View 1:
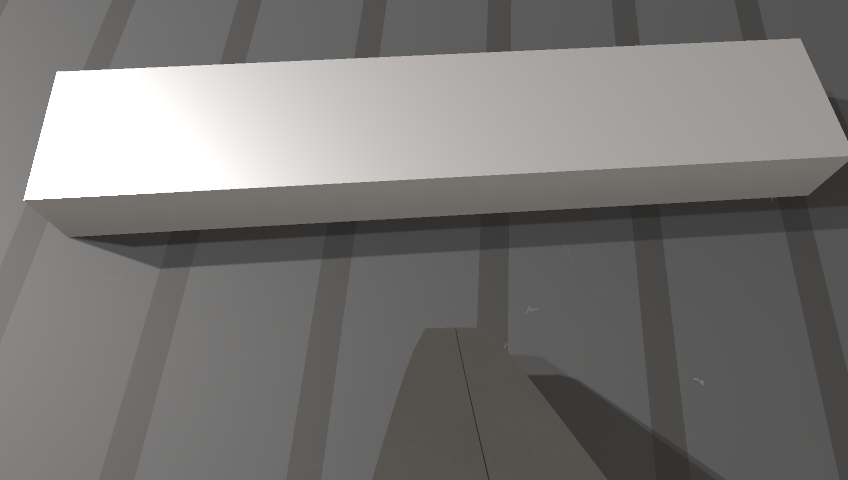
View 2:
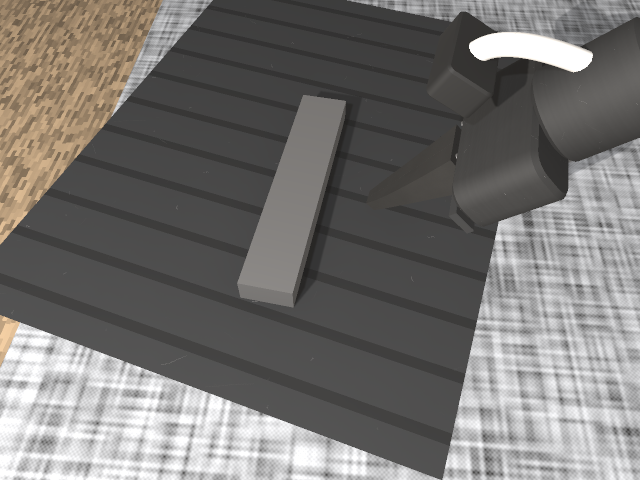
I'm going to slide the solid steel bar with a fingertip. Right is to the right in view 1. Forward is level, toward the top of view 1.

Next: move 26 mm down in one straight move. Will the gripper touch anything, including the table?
Yes

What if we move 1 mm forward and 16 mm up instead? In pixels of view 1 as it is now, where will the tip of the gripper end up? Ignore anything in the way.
(458, 316)

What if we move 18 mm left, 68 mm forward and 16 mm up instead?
(384, 82)

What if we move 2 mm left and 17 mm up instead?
(447, 321)

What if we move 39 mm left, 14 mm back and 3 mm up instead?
(287, 396)

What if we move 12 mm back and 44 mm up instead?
(471, 340)
